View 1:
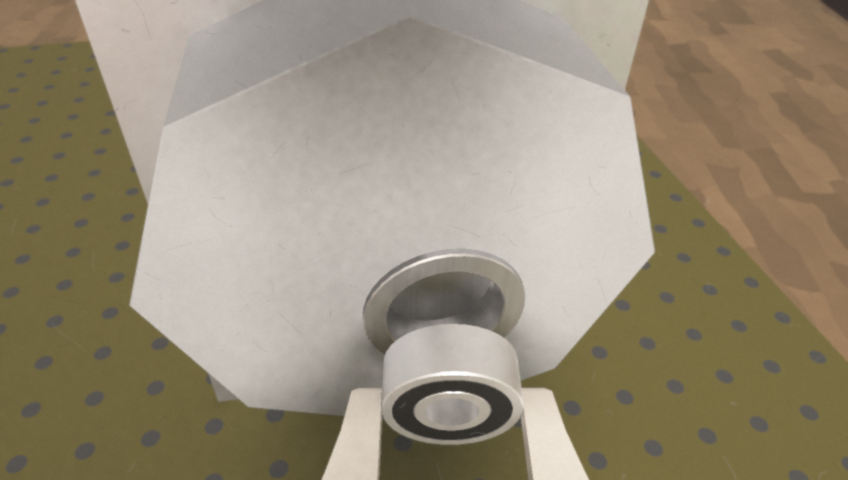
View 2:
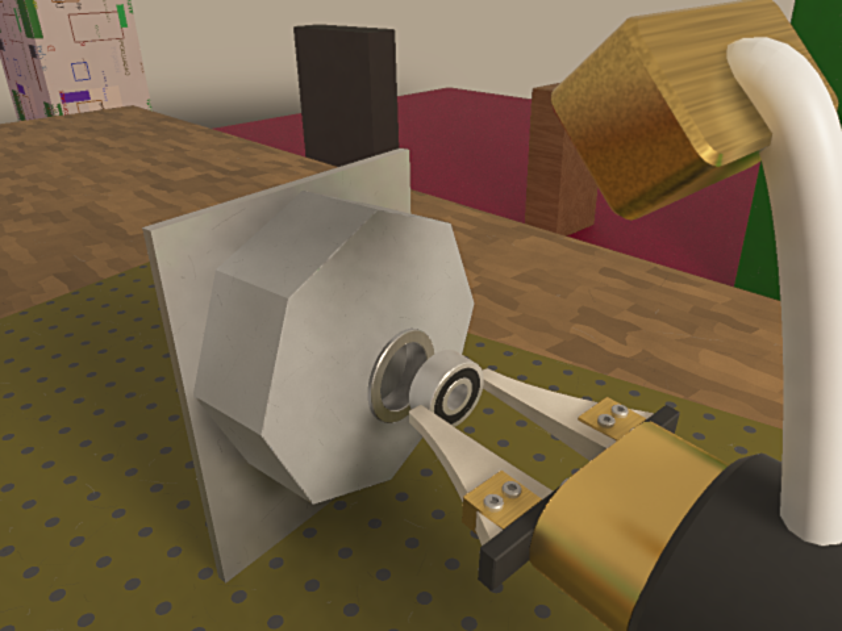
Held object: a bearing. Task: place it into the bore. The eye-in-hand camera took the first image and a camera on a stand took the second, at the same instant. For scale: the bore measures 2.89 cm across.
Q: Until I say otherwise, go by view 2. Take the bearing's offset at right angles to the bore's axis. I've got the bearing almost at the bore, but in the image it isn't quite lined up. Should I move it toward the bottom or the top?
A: bottom
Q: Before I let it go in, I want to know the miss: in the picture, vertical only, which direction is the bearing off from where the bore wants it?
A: Up
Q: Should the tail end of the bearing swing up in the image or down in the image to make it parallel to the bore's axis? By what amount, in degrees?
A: 9 degrees up
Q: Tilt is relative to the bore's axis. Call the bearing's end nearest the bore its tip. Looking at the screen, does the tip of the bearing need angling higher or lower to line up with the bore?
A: Lower
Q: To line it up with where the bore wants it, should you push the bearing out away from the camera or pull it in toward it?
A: Push out
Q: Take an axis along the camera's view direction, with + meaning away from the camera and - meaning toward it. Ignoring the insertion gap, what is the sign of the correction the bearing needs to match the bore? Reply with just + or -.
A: +
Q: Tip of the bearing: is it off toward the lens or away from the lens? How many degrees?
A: Away from the lens, 5°
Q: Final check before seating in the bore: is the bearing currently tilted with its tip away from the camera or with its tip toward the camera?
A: It is tilted with its tip 5° away from the camera.
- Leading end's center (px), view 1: (450, 364)
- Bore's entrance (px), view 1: (445, 315)
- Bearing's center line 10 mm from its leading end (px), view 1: (451, 406)
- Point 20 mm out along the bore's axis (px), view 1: (463, 384)
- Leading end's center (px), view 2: (437, 383)
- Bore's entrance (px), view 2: (405, 377)
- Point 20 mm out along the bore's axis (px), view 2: (444, 394)
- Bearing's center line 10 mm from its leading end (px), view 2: (455, 395)
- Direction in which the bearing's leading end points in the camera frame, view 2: [-0.66, -0.38, 0.65]
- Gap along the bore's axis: 18.7 mm
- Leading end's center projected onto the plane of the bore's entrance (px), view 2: (399, 367)
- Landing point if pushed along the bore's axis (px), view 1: (434, 299)
